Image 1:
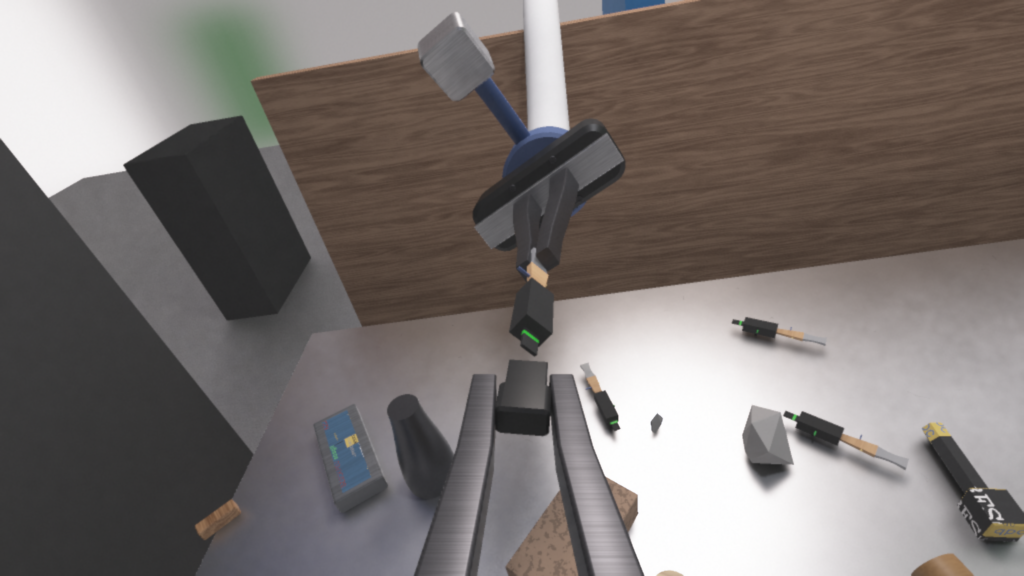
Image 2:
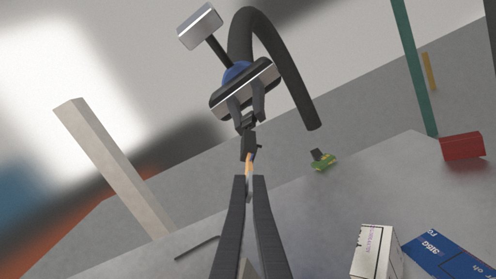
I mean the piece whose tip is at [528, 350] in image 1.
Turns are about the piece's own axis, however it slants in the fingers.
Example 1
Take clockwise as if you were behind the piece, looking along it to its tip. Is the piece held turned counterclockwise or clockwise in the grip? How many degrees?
Clockwise, 14 degrees

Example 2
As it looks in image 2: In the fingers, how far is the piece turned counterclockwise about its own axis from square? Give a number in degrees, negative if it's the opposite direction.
-14

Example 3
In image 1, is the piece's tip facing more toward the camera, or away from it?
Toward

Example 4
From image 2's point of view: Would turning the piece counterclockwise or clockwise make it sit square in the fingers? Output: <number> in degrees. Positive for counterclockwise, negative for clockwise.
14
